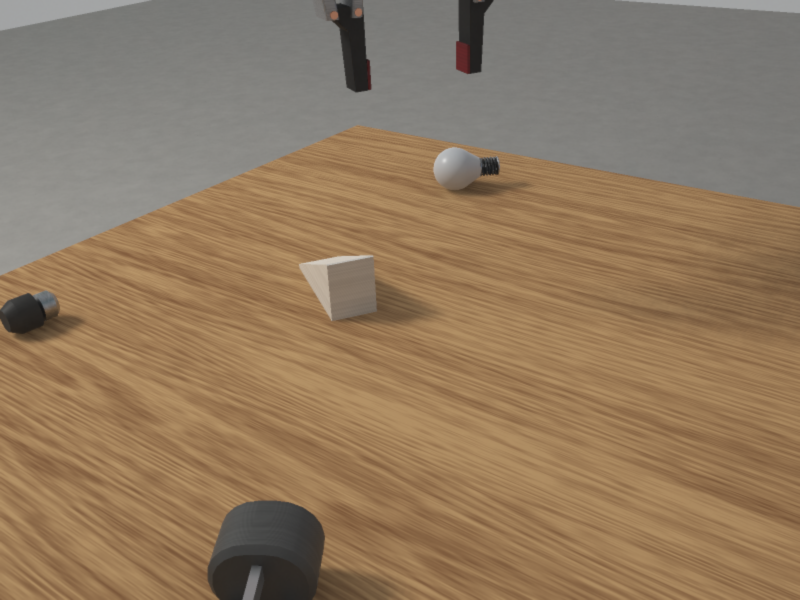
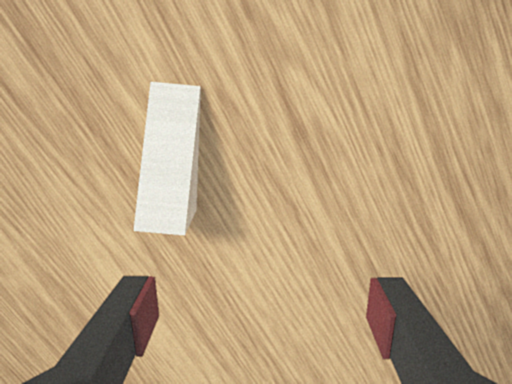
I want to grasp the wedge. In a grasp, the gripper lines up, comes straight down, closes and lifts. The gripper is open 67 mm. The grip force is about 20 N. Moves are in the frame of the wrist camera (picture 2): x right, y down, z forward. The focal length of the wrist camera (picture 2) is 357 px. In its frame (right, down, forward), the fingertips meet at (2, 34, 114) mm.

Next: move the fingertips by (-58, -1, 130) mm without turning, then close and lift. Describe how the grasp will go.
The fingers miss it, and close on air.

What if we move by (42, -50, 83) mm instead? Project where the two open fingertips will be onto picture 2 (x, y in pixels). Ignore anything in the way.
(274, 161) and (396, 161)
